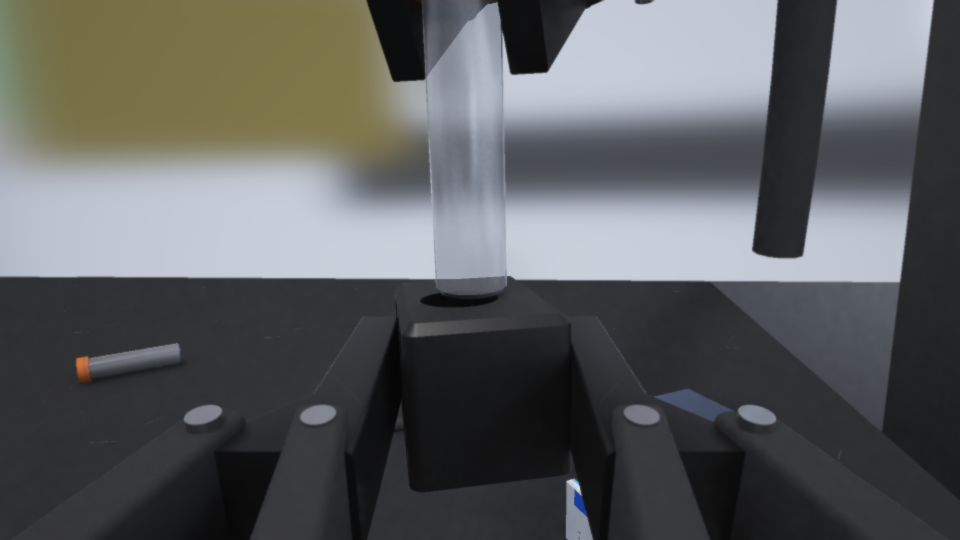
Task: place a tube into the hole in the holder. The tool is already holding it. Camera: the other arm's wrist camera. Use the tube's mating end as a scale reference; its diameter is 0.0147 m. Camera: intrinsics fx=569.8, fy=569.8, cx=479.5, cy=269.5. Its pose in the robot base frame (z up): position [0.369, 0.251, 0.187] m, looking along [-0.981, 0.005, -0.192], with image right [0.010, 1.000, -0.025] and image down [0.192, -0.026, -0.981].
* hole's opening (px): (459, 298)
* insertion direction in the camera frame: [0.03, 0.99, 0.16]
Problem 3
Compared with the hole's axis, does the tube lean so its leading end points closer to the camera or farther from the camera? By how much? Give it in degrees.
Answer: 5.3° farther
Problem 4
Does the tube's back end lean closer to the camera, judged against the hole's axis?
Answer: yes
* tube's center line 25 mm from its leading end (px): (467, 166)
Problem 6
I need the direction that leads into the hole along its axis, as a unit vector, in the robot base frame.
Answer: [0.03, 0.01, -1.00]
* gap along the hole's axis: 1 mm
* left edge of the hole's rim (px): (420, 300)
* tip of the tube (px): (471, 289)
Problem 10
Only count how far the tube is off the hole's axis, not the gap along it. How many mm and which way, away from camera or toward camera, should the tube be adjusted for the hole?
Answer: 6 mm toward the camera.
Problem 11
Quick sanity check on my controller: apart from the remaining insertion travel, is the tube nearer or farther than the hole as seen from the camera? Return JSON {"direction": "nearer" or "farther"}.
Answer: {"direction": "farther"}
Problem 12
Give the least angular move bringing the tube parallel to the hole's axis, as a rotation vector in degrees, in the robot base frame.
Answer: [0, -5, 0]
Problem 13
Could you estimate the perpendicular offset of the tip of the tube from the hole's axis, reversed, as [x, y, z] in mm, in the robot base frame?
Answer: [5.6, -2.4, 0.2]
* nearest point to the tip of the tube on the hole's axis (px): (459, 295)
